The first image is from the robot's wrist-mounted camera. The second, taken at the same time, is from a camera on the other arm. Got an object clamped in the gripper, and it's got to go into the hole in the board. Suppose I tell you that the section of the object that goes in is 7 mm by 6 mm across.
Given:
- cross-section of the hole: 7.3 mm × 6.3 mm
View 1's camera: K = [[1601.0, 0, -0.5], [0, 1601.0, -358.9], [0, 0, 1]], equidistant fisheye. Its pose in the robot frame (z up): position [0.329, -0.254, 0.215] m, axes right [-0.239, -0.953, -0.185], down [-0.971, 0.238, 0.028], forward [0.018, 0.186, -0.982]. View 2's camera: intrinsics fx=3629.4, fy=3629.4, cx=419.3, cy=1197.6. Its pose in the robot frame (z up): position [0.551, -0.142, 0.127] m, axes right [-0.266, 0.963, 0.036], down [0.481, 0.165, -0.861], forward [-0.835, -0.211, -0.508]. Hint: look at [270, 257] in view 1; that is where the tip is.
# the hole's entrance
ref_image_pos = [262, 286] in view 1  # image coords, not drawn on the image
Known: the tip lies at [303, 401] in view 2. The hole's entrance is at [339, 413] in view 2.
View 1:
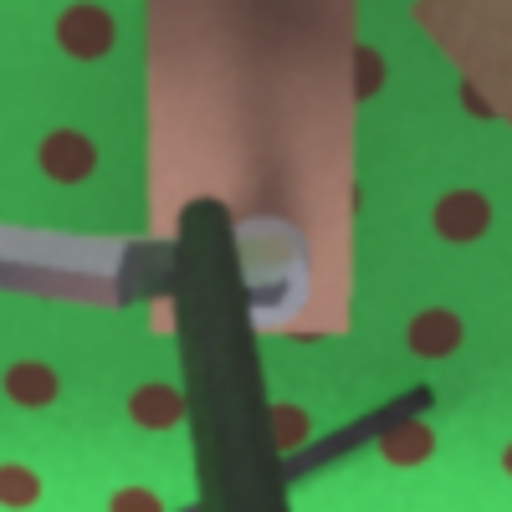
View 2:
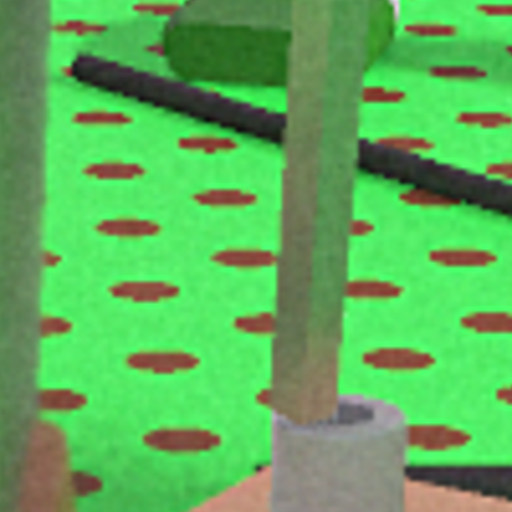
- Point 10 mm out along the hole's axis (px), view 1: [260, 319]
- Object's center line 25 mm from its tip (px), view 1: [211, 262]
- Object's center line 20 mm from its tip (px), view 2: [315, 228]
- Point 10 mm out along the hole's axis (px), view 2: [342, 304]
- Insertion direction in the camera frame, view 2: [-0.04, 0.86, 0.51]
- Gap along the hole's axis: 2.3 mm
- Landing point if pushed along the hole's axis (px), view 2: [302, 426]
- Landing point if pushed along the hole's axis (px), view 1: [270, 250]
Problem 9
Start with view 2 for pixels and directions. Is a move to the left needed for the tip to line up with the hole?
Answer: No
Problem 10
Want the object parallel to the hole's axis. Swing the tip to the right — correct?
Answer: Yes
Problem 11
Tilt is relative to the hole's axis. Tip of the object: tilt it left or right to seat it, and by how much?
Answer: Right by 2°
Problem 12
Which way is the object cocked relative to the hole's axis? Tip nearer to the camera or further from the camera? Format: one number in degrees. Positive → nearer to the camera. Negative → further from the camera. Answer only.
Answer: -26
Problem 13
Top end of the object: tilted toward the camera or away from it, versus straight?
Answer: Toward
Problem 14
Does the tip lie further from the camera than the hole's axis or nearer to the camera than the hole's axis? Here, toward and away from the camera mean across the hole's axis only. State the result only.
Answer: Nearer
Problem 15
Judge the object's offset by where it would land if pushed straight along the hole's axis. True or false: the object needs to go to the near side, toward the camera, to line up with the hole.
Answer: False
